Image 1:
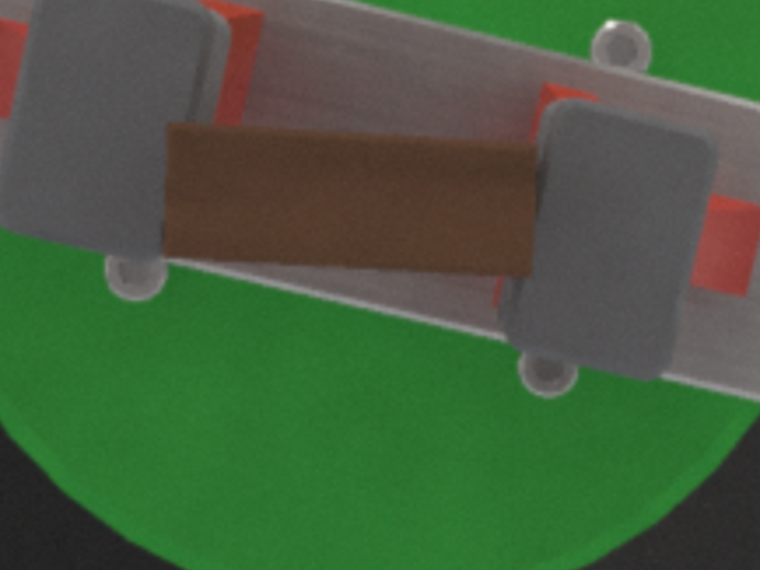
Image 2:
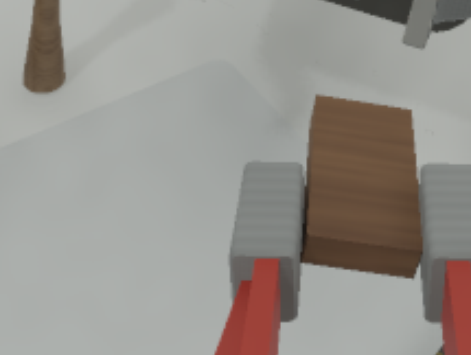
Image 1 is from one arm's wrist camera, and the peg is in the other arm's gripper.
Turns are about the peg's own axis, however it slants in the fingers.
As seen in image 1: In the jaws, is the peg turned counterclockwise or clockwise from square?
Counterclockwise

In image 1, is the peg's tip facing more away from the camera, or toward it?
Toward
